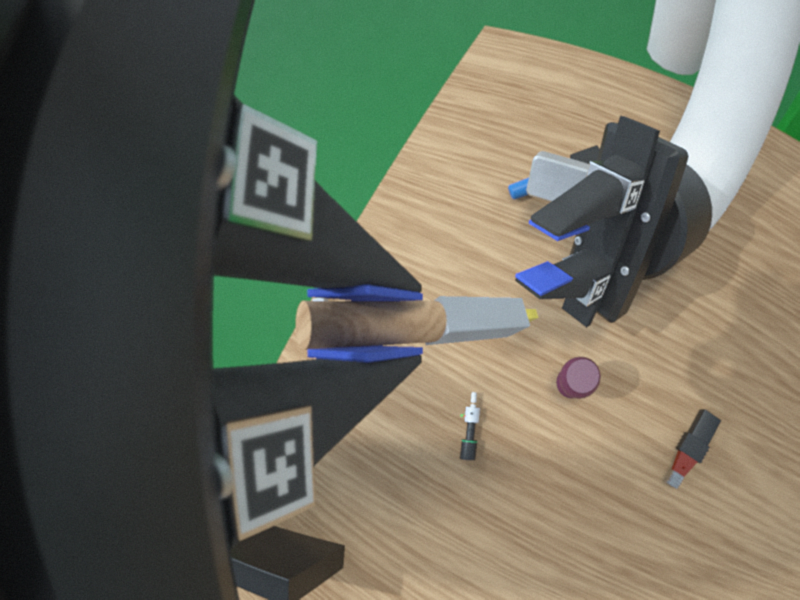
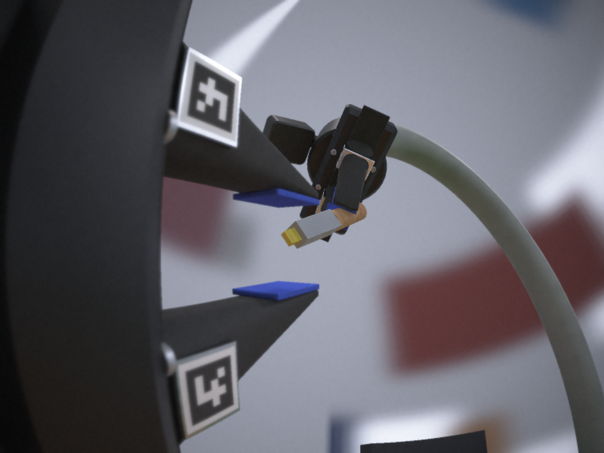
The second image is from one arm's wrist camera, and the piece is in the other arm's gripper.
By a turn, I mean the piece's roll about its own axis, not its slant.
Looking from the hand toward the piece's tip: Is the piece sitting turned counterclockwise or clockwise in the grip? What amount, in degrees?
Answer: Counterclockwise, 19°
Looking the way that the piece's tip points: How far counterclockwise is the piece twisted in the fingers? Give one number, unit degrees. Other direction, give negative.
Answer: 19
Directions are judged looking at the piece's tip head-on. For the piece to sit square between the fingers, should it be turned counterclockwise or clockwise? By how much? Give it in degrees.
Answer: Counterclockwise, 19°
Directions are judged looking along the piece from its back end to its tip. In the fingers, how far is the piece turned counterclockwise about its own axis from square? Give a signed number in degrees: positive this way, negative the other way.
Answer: 19
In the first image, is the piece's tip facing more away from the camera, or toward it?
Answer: Away
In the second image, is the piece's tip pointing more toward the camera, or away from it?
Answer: Toward
